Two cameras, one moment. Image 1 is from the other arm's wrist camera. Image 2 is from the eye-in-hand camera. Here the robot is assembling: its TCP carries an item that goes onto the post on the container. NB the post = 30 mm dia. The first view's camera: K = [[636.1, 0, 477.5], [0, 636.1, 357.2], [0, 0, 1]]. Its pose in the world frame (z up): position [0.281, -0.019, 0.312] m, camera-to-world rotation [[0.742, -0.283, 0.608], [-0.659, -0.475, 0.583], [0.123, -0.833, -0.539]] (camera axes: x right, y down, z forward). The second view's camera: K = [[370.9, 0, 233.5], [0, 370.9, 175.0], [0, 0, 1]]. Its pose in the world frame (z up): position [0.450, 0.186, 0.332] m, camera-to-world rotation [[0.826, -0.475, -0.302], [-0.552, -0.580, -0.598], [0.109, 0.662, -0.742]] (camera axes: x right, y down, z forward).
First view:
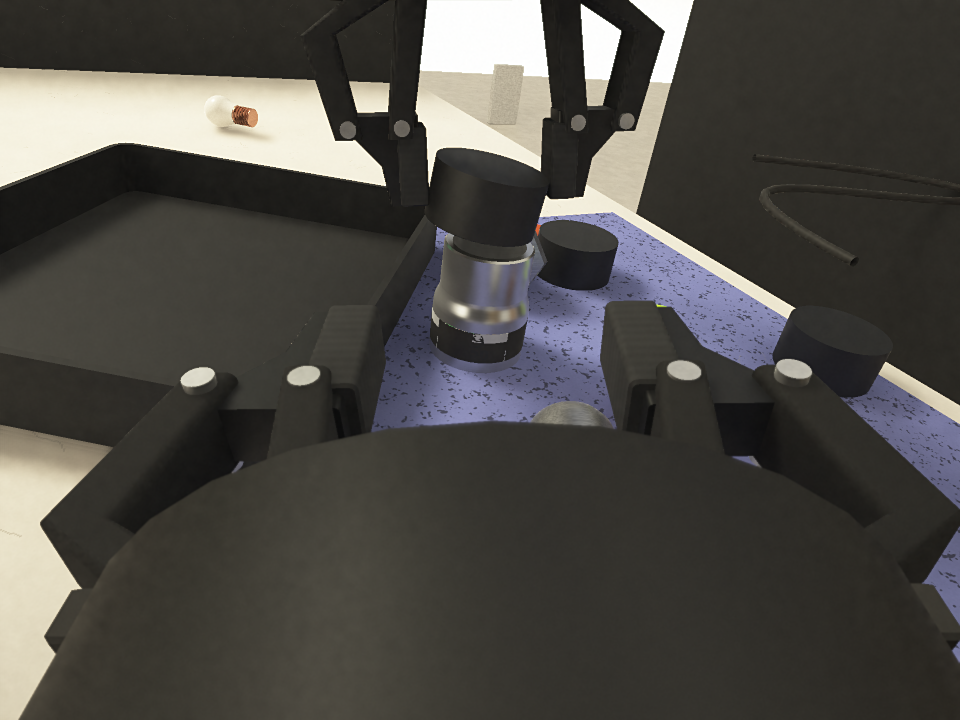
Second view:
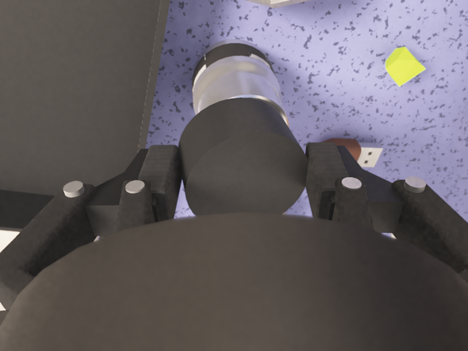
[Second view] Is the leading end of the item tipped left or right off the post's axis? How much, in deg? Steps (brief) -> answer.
Leading end at [234, 147]
10 mm back along its center line: [241, 166]
If it were straight, that would be at [237, 168]
The difference has a component of 4.0 px right
At about 3.33 px/mm, that's 4.0 / 3.33 = 1.2 mm
Its back end leans asin(1.2 / 10) = 7° that way, so its leading end points left
Final answer: Left, 7 degrees
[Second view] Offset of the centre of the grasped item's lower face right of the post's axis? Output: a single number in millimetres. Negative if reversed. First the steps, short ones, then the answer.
Leading end at [234, 147], post at [245, 135]
Gap along the axis ≈ 6.3 mm
Pushed straight on, it lands at [232, 136]
Its miss has a component of 13.0 px left
Scale that way ≈ 3.0 px/mm
Offset = 13.0 / 3.0 = 4.3 mm
Final answer: -4.3
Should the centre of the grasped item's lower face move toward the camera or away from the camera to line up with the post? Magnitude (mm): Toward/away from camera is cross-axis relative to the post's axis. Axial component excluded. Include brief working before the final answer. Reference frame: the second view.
The second view: leading end at [234, 147], post at [245, 135]
The first view: leading end at [479, 223], post at [490, 243]
Let g be the gap along the axis, d the offset away from the second view's camera, and s the offset to the right in the second view
s ≈ -4.3 mm
In the second view it looks 3.0 mm out along the axis: 0.59 g + 0.8 d + 0.02 s = 3.0
In the first view it looks 5.5 mm out along the axis: 0.92 g - 0.35 d + 0.14 s = 5.5
Solving: g = 6.3 mm, d = -0.8 mm
Final answer: Away, 0.8 mm
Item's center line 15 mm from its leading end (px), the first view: [490, 178]
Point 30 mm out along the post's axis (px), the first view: [503, 150]
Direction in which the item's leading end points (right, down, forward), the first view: [-0.23, 0.84, 0.49]
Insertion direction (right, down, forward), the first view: [-0.12, 0.83, 0.54]
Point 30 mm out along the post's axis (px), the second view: [259, 199]
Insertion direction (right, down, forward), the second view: [-0.11, -0.66, 0.74]
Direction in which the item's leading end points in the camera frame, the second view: [-0.22, -0.63, 0.74]
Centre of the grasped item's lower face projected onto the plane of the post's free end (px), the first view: [476, 242]
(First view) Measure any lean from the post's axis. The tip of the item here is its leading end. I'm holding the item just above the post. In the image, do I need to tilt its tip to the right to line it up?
Yes
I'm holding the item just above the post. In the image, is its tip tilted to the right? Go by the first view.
No
